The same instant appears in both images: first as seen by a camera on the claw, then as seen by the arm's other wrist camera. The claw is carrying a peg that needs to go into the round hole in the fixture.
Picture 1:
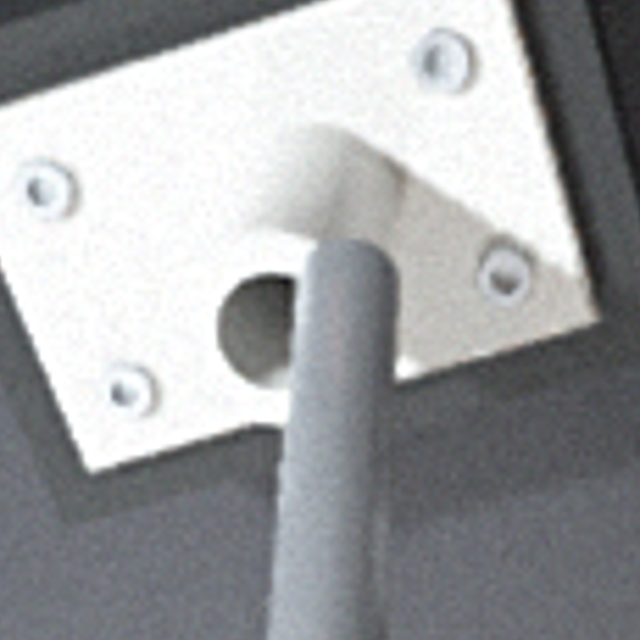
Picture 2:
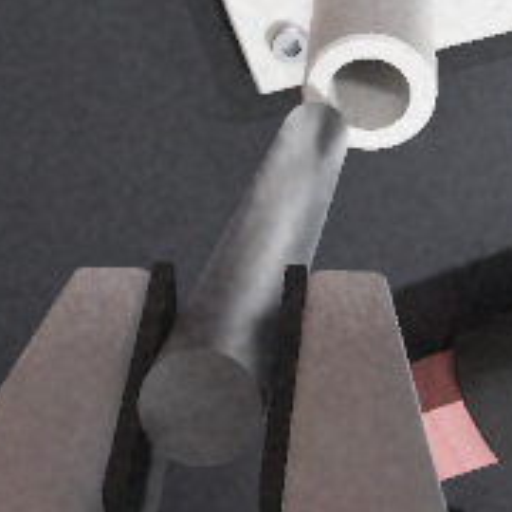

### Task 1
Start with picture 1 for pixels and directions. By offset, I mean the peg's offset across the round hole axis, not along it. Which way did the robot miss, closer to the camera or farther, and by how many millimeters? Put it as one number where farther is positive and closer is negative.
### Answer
-5 mm
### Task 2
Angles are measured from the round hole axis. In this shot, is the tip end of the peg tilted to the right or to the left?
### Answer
It's tilted to the left.
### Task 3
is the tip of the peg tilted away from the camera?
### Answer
no
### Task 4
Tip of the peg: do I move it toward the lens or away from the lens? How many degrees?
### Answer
Away from the lens, 20°
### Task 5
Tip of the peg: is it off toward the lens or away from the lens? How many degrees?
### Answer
Toward the lens, 20°
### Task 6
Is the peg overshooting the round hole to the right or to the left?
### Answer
right
